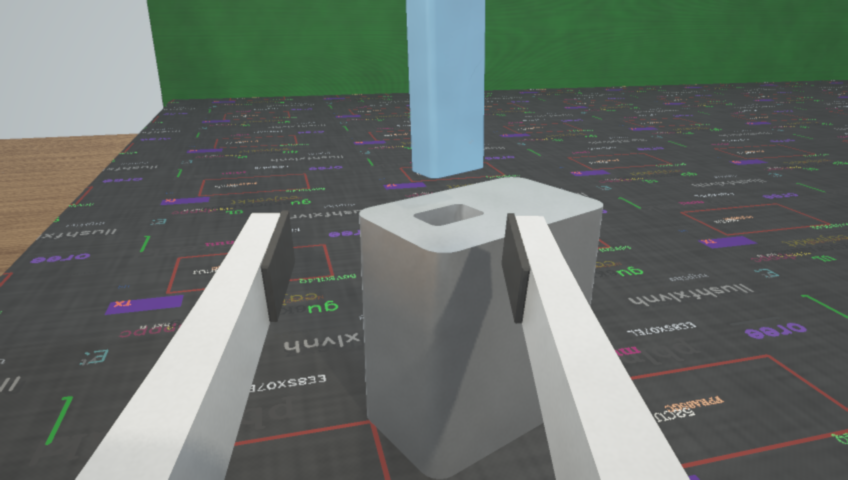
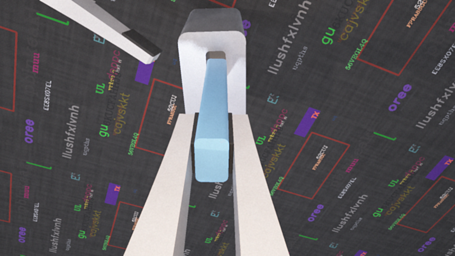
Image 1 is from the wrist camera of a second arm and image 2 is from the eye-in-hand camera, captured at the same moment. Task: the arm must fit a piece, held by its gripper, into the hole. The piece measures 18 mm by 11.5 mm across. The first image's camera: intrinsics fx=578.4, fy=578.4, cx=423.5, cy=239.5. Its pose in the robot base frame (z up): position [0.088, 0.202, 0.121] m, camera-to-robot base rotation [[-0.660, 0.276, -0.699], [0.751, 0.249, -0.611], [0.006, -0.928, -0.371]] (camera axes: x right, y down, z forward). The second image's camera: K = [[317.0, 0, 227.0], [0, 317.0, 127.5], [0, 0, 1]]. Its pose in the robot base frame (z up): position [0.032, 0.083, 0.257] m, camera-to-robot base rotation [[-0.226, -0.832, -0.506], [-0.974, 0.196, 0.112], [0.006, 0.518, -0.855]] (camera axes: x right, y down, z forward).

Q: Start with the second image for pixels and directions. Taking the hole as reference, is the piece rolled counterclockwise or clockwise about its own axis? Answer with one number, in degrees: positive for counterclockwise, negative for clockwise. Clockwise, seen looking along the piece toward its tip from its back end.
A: -3
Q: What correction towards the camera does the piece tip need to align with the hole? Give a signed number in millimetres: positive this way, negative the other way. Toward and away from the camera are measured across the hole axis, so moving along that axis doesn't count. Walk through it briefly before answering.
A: The second image: tip at [216, 73], hole at [216, 65]
The first image: tip at [447, 168], hole at [448, 214]
Let g be the gap along the axis, d the offset away from the second image's camera, and s the offset to the right in the second image
s ≈ 0.8 mm
In the second image it looks 4.5 mm out along the axis: 0.35 g + 0.94 d - 0.01 s = 4.5
In the first image it looks 12.8 mm out along the axis: 0.94 g + 0.18 d + 0.27 s = 12.8
Solving: g = 13.4 mm, d = -0.2 mm
Final answer: -0.2
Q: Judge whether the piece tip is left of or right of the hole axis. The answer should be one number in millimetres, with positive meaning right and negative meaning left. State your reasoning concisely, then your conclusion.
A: Tip at [216, 73], hole at [216, 65]
Gap along the axis ≈ 13.3 mm
Pushed straight in, it lands at [217, 65]
Its miss has a component of 1.2 px right
Scale that way ≈ 1.6 px/mm
Offset = 1.2 / 1.6 = 0.7 mm
Final answer: 0.7
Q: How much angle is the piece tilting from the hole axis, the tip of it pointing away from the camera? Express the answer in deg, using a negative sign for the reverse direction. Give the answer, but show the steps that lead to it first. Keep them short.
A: If it were straight, the piece would be seen about 22° from end-on
It's seen about 19° from end-on
Its back end leans 22 - 19 = 3° closer to the camera, so its tip points farther from the camera
Final answer: 3
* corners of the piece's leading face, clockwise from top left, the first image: [409, 169], [460, 158], [486, 166], [433, 179]
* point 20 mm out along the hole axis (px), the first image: [450, 145]
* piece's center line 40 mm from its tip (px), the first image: [446, 14]
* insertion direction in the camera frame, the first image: [-0.01, 0.93, 0.37]
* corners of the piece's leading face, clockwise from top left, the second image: [206, 58], [226, 58], [226, 88], [207, 87]
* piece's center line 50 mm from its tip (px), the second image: [214, 110]
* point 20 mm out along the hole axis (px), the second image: [215, 78]
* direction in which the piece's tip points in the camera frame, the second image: [-0.01, -0.49, 0.87]
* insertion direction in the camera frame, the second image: [-0.01, -0.52, 0.86]
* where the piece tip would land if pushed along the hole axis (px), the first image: [447, 213]
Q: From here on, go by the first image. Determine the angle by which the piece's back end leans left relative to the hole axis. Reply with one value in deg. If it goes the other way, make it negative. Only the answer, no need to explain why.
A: 2
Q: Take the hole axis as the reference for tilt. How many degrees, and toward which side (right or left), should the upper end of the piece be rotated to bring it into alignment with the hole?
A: 2° to the right
